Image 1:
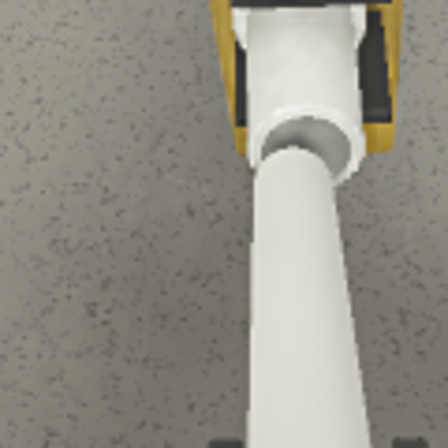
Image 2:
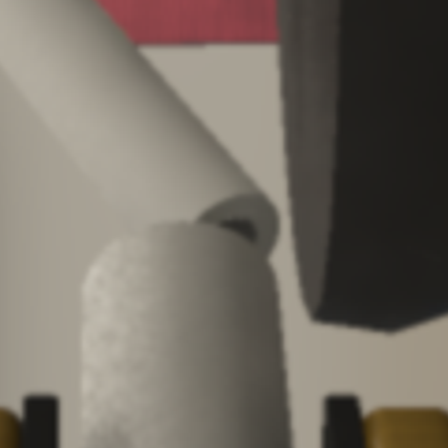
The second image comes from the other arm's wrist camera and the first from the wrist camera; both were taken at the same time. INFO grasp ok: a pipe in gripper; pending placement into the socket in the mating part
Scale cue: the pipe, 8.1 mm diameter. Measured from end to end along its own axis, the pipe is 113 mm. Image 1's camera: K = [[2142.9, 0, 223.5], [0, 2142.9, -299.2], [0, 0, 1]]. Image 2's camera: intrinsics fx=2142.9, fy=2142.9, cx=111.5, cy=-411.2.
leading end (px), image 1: (293, 187)
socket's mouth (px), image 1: (306, 151)
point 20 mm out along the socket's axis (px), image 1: (313, 288)
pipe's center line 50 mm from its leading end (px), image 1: (301, 322)
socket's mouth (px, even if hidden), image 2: (181, 290)
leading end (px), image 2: (225, 248)
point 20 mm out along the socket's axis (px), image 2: (173, 81)
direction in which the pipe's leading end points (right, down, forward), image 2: [0.48, 0.39, -0.79]
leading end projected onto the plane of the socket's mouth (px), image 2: (227, 272)
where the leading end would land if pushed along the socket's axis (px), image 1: (292, 173)
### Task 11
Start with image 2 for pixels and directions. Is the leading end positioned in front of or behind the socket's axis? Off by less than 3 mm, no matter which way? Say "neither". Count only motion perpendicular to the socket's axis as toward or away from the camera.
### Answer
neither
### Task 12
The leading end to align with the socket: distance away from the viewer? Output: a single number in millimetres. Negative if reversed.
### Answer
+1
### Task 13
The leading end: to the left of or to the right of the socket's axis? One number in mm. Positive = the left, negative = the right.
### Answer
-3
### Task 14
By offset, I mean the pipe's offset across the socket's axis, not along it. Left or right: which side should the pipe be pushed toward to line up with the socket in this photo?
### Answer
left
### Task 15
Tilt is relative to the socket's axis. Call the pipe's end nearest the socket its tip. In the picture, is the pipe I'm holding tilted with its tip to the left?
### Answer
No
